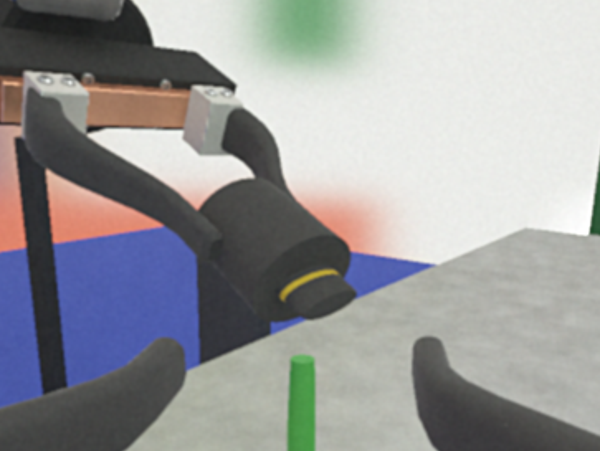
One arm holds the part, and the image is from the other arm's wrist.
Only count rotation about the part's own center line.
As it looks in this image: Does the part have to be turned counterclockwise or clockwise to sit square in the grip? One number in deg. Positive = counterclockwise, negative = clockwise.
-11

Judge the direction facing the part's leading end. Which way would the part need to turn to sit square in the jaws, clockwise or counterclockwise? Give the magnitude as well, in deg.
Clockwise, 11°

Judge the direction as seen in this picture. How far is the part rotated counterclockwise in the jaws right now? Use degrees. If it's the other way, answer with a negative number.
+11

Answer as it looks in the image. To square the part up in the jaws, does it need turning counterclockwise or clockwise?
Clockwise

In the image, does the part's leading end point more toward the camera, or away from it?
Toward
